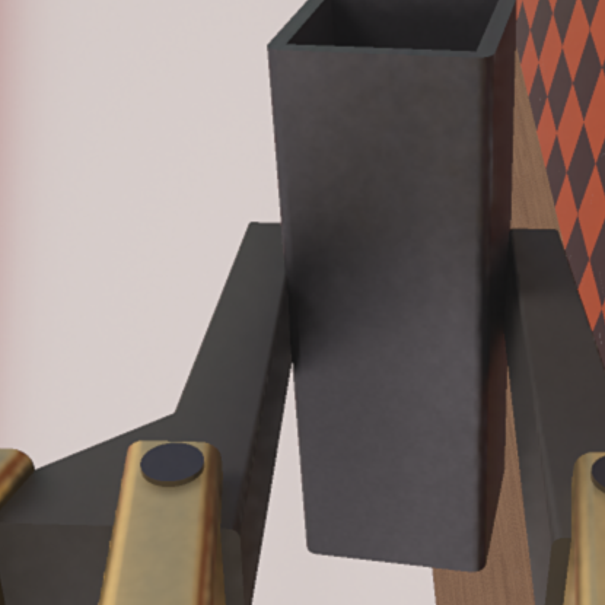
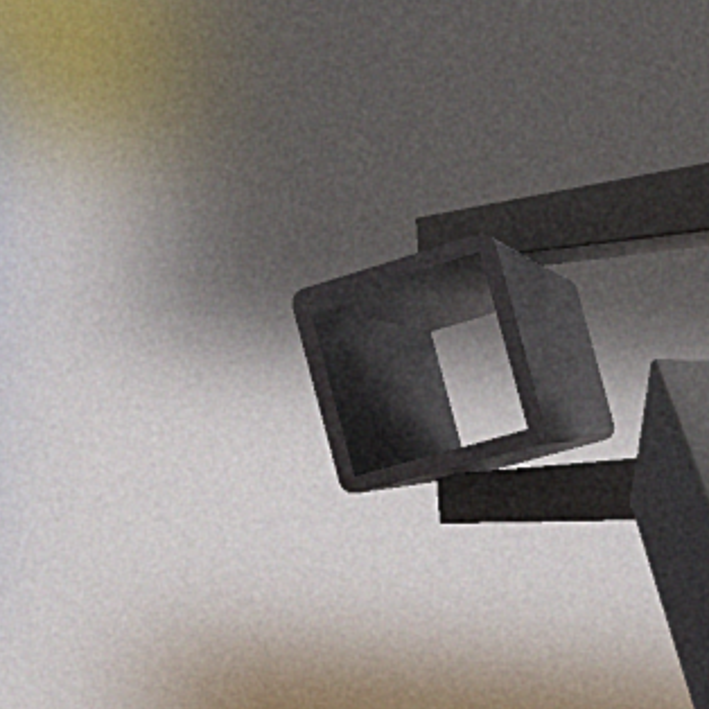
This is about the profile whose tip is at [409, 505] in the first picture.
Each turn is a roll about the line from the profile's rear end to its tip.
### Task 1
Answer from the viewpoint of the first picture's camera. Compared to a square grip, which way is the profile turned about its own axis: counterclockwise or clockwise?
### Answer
Clockwise

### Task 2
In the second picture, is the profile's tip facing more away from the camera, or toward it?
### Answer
Toward

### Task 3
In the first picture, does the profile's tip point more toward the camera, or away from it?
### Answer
Away

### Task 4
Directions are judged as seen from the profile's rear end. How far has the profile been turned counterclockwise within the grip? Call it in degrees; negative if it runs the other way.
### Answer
-10
